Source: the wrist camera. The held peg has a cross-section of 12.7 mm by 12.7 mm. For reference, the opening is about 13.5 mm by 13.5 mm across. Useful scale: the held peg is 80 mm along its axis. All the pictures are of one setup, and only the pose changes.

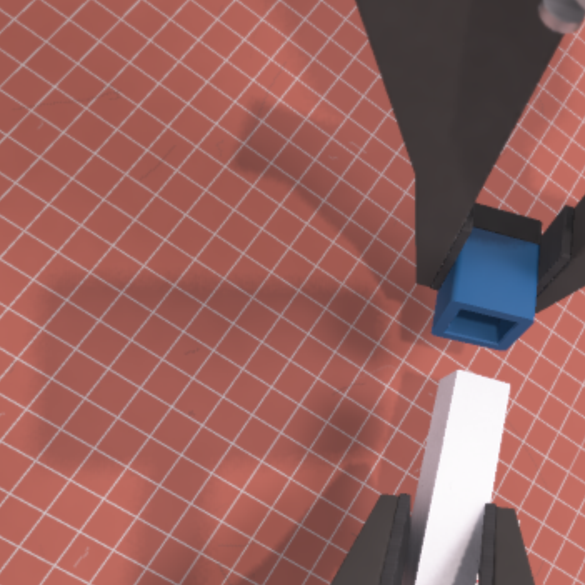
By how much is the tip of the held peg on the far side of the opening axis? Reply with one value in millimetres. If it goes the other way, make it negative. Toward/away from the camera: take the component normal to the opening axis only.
0
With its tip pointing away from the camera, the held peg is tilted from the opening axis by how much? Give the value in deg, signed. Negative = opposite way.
-6
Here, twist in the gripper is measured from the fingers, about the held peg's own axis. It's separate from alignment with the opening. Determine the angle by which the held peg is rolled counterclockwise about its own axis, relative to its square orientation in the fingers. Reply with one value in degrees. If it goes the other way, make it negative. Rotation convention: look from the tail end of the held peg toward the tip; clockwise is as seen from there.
-22
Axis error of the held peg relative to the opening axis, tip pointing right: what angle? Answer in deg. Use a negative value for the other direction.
4
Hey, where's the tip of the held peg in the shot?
[473, 382]
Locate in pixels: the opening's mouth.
[480, 328]

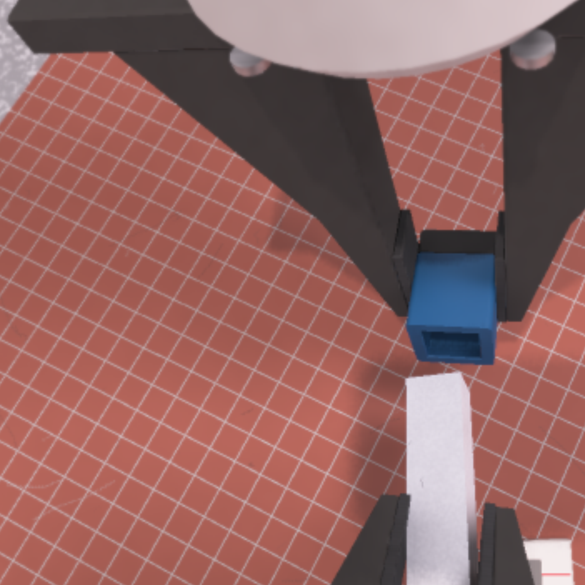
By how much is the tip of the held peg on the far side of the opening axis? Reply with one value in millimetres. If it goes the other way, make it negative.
1
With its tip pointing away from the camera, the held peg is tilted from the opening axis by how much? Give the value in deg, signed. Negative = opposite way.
1
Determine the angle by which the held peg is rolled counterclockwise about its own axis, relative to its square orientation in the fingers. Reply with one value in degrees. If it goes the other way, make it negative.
11
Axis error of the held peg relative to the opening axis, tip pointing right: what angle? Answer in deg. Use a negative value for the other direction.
-8
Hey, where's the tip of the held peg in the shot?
[438, 385]
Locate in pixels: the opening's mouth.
[451, 346]

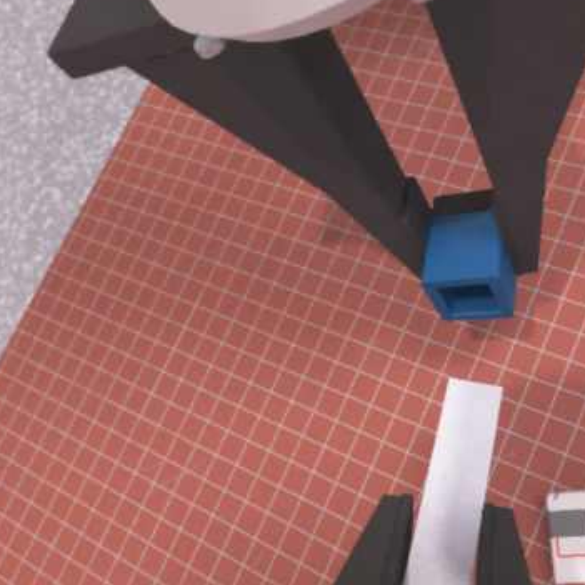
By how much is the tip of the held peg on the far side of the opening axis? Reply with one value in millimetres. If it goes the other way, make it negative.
3
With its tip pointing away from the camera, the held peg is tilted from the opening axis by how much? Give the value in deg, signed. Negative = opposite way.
9
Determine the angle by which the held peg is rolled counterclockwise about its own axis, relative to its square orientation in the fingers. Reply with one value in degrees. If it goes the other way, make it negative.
0
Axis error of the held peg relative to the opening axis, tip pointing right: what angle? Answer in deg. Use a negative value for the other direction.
5
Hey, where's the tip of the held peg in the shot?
[474, 396]
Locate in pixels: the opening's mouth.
[468, 300]
